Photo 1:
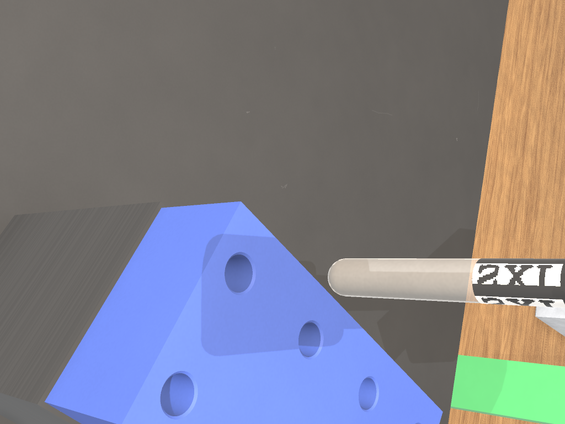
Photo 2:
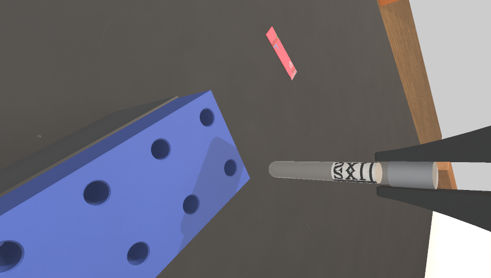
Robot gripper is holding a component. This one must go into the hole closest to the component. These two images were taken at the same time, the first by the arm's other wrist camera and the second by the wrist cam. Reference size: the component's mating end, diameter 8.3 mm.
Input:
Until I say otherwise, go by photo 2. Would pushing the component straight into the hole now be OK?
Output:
Yes. It's lined up and straight, so guide it straight in.
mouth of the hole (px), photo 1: (240,273)
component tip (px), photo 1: (332,276)
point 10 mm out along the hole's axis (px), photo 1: (268,274)
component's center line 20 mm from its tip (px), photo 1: (409,278)
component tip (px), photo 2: (270,169)
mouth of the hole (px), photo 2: (230,168)
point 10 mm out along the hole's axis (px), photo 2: (243,168)
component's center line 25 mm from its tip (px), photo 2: (313,170)
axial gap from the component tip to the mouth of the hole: 29.9 mm
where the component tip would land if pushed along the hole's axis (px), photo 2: (230,167)
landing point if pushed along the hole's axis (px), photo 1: (240,274)

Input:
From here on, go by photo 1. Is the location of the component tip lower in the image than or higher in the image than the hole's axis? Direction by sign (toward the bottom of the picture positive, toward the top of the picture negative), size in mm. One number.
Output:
0.2
